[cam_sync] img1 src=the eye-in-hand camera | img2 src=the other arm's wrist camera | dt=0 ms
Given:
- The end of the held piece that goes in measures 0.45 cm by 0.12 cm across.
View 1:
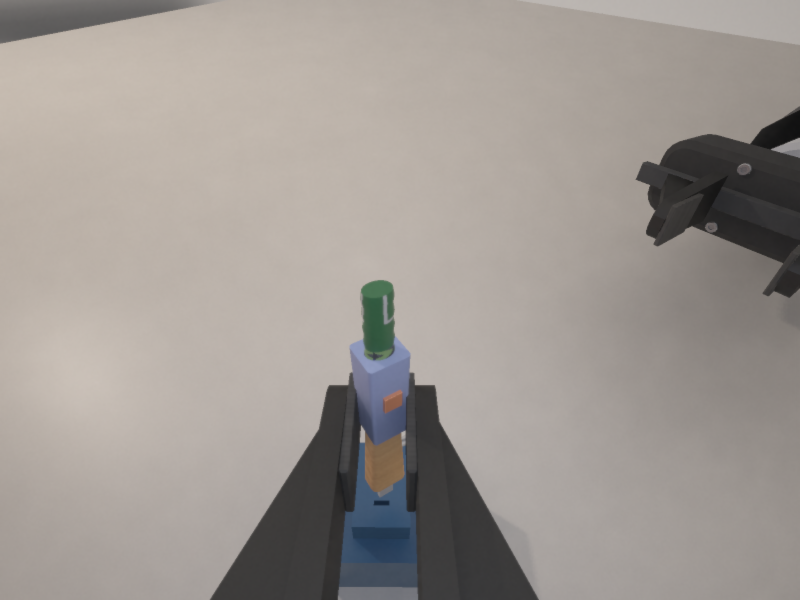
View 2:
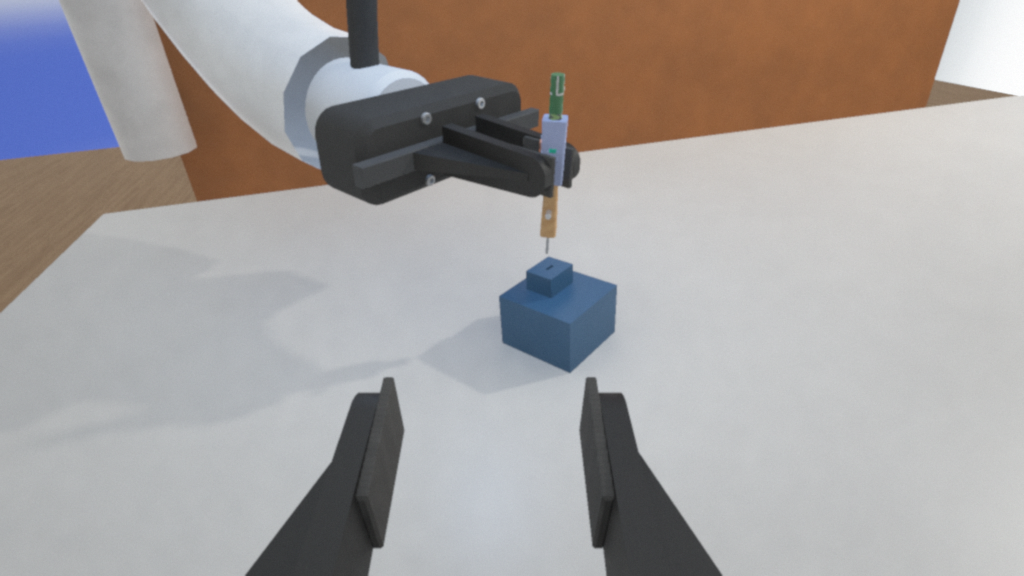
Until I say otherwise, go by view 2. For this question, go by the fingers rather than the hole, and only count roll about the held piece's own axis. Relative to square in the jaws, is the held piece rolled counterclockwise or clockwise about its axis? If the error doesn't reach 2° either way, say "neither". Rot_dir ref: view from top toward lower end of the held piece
counterclockwise
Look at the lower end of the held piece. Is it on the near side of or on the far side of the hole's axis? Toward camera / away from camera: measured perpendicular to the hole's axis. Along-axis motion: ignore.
near side
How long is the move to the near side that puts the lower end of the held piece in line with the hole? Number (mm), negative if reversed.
-0.8
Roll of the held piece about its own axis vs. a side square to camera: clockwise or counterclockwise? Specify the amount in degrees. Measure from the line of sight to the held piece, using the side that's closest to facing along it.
Unclear from this view: probably between 9° clockwise and 37° counterclockwise. A closer look or another angle would help.
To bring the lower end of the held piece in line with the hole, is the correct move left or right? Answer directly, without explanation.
right
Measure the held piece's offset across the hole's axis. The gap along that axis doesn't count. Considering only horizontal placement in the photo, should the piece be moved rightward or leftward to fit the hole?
It should be moved rightward.
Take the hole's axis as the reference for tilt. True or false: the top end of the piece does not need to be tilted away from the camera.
False
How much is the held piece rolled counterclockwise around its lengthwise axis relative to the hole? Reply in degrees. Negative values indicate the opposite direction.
32
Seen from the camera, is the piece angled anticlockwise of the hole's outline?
Yes
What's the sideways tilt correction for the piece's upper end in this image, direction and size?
Left, 4°
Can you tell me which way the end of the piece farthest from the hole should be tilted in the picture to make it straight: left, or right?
Left
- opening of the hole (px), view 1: (381, 502)
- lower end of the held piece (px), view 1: (385, 492)
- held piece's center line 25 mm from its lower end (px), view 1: (383, 442)
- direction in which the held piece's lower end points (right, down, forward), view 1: [0.00, 0.77, 0.63]
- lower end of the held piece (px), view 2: (547, 251)
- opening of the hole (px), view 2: (549, 267)
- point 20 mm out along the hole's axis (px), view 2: (548, 226)
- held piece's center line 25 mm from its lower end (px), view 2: (550, 198)
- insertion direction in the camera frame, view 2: [0.05, 0.86, 0.51]
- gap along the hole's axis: 8.5 mm
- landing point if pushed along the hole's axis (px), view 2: (547, 268)
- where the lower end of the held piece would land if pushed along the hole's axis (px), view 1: (385, 504)
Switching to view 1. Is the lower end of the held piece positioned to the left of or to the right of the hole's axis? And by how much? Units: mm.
1.2 mm right
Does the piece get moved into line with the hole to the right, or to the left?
left
